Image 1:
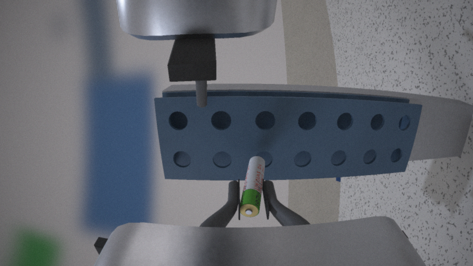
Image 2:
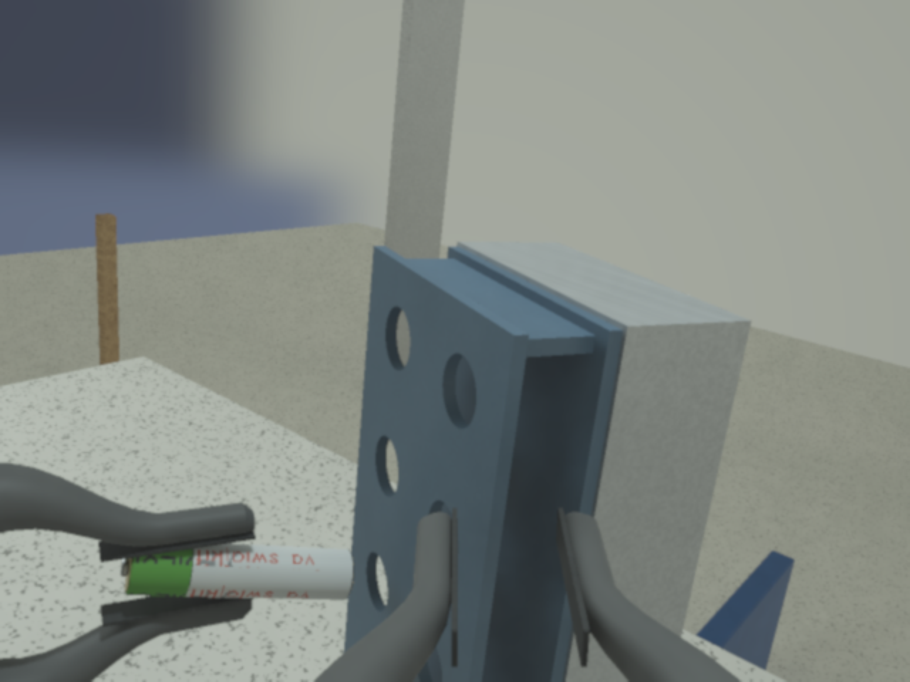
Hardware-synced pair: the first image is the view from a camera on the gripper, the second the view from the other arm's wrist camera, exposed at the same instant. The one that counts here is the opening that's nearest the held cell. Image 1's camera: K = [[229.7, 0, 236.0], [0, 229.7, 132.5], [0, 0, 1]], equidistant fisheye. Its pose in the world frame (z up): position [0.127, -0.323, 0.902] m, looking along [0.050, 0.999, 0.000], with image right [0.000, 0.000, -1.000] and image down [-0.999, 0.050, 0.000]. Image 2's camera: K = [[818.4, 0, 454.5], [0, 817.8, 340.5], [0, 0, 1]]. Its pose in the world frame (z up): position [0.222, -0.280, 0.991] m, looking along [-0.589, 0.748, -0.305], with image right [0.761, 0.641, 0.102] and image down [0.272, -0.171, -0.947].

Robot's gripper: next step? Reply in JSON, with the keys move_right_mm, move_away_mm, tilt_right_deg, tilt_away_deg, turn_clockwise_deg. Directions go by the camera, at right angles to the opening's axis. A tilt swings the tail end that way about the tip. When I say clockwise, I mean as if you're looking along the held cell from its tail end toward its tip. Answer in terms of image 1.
{"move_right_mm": 4.4, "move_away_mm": 3.5, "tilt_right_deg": 11, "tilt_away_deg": -4, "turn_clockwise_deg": 0}
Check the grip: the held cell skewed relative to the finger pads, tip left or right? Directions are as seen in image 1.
Right
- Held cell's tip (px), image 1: (257, 162)
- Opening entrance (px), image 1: (263, 159)
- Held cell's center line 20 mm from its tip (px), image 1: (254, 181)
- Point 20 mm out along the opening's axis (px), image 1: (266, 175)
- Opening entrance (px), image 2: (376, 581)
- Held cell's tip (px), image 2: (347, 574)
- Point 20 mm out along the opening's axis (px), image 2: (287, 598)
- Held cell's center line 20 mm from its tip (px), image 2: (253, 571)
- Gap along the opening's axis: 8.0 mm
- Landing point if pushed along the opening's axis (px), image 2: (382, 568)
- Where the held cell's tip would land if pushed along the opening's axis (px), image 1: (256, 156)
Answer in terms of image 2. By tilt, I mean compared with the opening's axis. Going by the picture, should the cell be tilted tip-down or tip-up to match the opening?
tip-up
